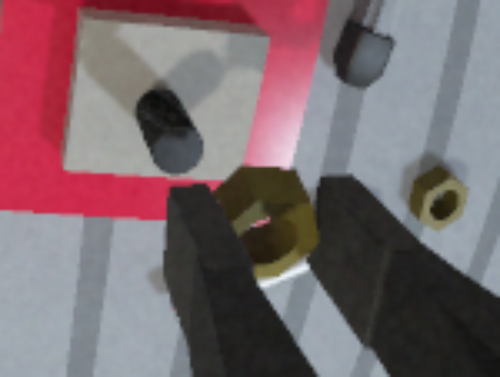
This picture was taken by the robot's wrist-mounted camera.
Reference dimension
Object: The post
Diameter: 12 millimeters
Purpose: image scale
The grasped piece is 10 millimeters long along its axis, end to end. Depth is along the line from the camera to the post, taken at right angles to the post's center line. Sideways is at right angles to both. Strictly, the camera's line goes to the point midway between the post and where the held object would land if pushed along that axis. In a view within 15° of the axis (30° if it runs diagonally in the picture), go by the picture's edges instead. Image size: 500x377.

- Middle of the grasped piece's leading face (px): (252, 204)
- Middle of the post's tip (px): (178, 151)
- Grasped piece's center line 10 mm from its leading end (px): (266, 241)
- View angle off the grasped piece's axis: 46 degrees
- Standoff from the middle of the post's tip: 23.7 mm
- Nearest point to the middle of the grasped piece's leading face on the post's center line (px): (204, 206)
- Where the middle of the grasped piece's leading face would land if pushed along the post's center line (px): (221, 150)

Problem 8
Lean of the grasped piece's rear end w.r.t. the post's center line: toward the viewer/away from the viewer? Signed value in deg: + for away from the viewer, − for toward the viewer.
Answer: 11
